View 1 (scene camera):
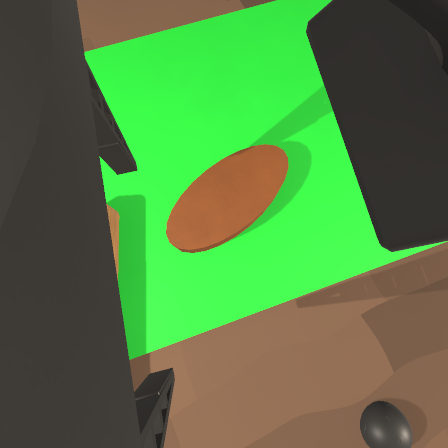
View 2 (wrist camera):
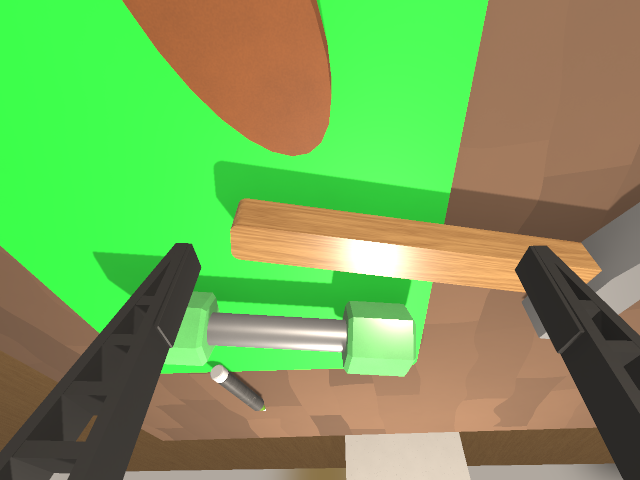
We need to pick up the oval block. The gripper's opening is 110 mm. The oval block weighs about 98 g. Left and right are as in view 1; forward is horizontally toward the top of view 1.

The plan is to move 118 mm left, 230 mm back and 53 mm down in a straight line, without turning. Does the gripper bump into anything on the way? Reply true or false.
false
